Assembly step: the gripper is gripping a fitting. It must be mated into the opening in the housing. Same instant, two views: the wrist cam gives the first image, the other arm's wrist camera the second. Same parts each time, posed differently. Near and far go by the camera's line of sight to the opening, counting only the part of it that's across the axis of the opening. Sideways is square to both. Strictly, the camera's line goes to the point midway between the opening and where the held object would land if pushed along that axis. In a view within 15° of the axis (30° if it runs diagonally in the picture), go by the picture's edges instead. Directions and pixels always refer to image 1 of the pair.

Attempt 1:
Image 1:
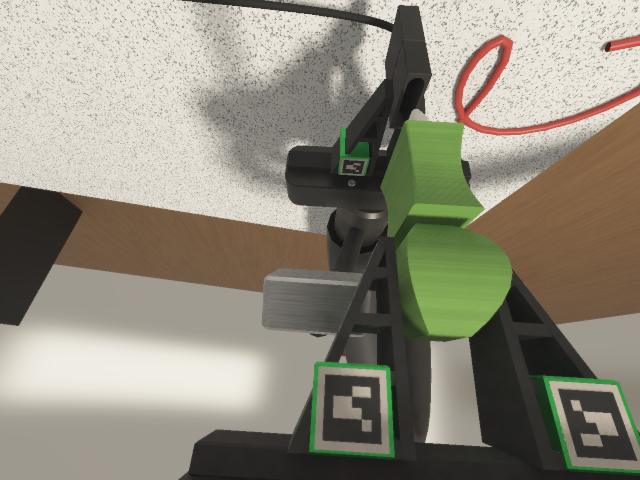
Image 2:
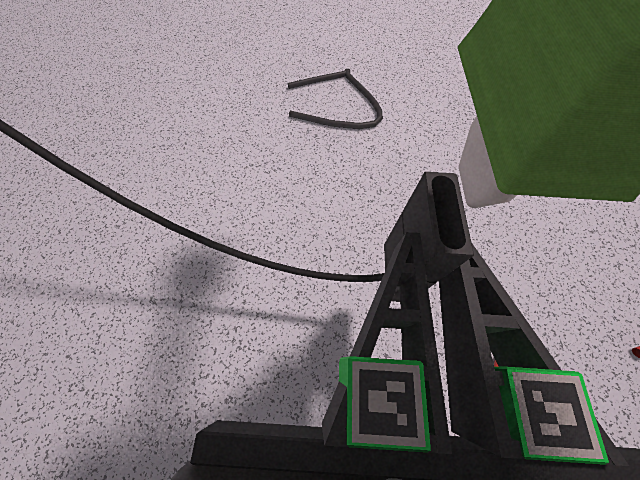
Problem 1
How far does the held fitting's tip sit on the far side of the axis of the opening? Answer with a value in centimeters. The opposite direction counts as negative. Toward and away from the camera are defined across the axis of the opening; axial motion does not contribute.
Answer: 0.00
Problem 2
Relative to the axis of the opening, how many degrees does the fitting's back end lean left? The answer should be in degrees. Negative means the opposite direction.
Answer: 0
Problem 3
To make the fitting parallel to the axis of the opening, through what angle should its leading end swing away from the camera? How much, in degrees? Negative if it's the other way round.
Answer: 0
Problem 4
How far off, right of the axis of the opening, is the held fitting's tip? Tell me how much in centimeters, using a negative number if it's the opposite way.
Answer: 0.00
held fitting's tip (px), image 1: (411, 122)
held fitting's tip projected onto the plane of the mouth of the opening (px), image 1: (408, 104)

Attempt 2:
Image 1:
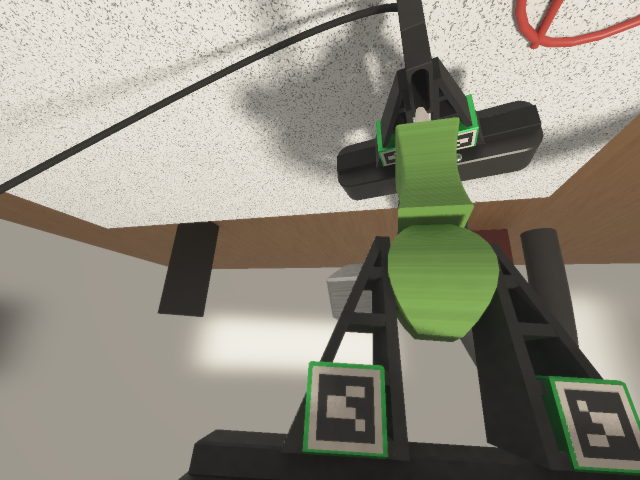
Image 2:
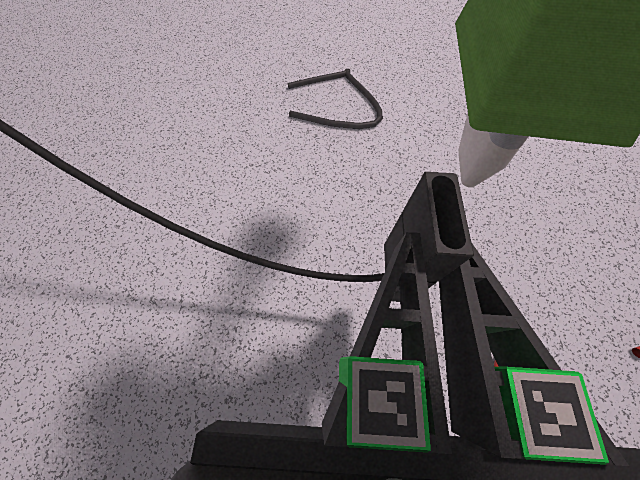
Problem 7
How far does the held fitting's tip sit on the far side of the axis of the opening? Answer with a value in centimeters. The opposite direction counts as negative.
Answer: -0.17
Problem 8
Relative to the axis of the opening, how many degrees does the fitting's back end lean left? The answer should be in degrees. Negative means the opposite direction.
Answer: 2
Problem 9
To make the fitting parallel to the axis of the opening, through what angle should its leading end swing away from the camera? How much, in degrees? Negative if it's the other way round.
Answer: -7
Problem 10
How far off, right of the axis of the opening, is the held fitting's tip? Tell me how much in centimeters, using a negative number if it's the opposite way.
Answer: -0.24
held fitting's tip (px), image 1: (419, 120)
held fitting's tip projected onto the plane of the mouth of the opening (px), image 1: (415, 92)

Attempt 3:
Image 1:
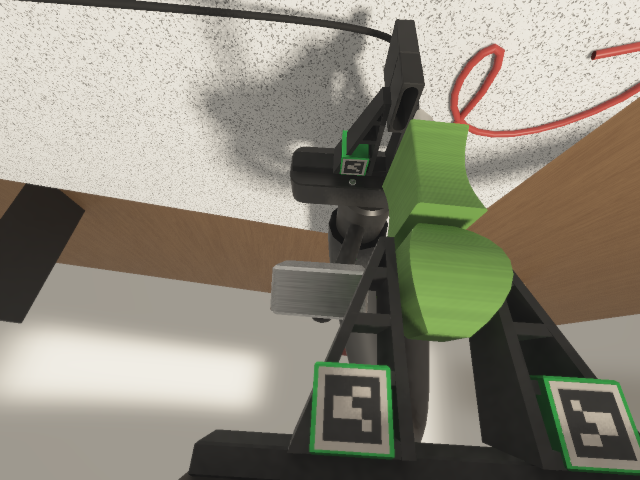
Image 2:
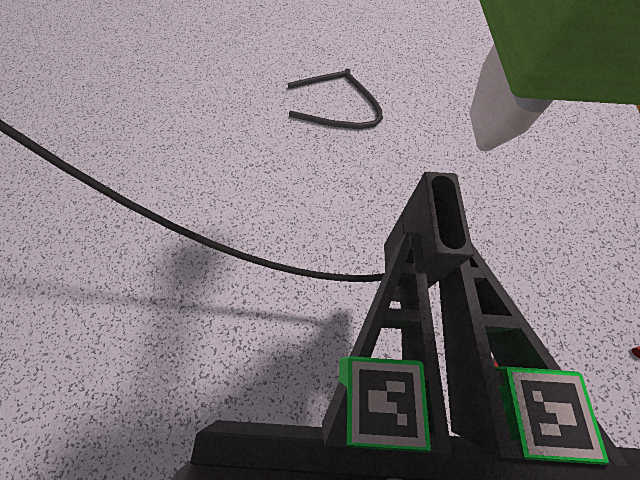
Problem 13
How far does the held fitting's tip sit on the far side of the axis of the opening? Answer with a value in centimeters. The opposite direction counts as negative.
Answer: -0.86
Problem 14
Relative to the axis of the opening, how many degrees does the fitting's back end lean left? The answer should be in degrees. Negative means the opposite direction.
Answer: 1
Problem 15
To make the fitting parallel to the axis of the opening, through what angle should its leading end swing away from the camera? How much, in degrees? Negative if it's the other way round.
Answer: 0
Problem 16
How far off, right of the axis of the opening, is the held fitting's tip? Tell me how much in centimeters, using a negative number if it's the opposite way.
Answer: 0.38
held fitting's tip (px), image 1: (415, 123)
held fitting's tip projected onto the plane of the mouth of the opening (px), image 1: (411, 92)
